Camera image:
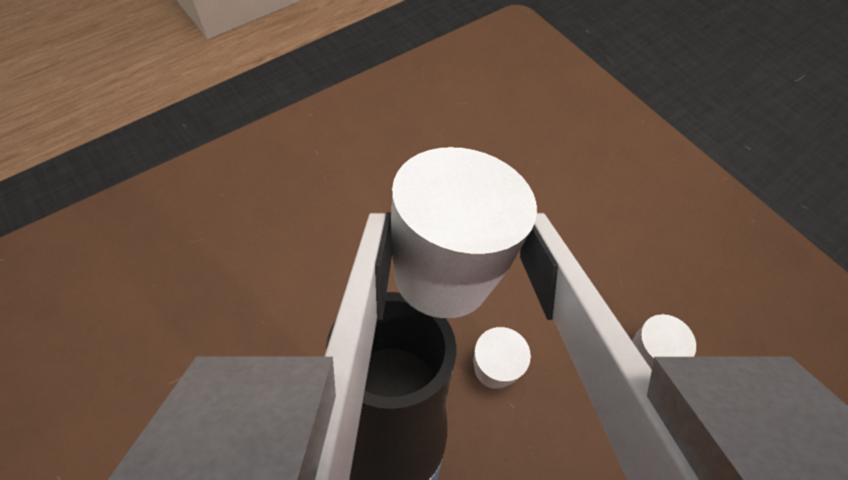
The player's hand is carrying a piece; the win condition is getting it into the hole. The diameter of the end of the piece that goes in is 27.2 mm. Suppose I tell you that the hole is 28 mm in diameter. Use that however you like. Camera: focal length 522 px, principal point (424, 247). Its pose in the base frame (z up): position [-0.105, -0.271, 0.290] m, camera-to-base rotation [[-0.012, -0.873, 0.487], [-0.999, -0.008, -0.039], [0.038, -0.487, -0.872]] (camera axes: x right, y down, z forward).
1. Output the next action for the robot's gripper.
Swing the piece's back end 5° left, pivoting on its leading end. Shift the piece 10.9 mm left and 7.5 mm to the near side. Then push it straight in.

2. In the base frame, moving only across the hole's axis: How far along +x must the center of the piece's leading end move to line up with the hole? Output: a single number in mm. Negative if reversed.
-6.3

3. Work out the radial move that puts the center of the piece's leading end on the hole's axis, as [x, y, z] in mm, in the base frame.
[-6.3, 11.5, 1.5]

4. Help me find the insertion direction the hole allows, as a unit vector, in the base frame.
[-0.18, 0.03, -0.98]

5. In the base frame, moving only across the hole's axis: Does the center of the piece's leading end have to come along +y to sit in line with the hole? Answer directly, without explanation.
Yes
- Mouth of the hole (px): (391, 345)
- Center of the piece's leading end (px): (442, 277)
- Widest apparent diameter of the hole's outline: 108 px
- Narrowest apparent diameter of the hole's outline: 95 px
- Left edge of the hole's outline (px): (338, 340)
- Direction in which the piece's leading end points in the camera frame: [-0.14, 0.63, 0.77]
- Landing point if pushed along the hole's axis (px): (435, 324)
